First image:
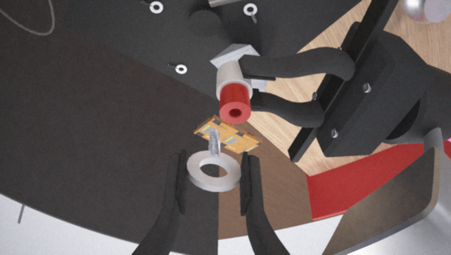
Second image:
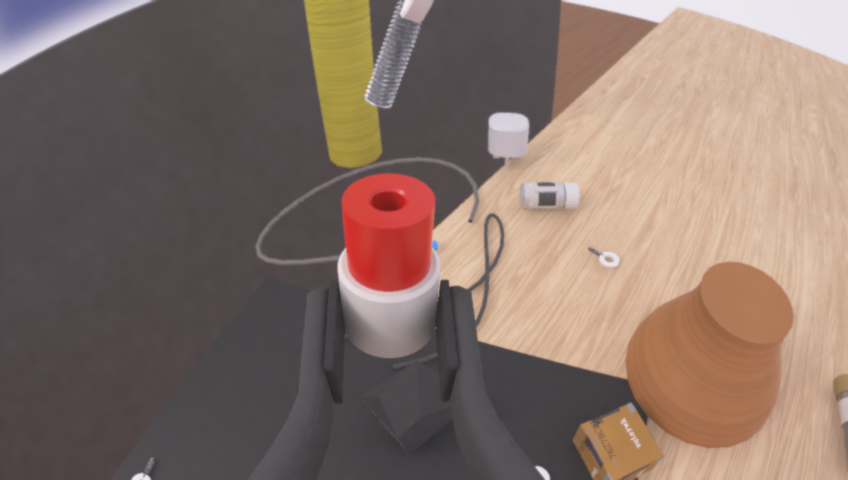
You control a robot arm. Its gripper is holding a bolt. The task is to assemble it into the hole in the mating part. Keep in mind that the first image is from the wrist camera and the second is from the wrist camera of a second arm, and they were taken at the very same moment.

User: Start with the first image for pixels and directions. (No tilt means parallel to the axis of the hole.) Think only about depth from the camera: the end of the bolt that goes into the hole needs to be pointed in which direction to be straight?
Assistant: Toward the camera
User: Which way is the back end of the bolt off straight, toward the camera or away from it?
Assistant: Toward the camera, by 18.3°.
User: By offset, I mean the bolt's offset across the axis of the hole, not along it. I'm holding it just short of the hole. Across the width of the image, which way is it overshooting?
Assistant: To the left.
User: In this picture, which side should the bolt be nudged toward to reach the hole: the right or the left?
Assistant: It should be nudged toward the right.
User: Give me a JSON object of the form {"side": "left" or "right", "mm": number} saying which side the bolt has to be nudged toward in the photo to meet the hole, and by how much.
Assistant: {"side": "right", "mm": 7.9}
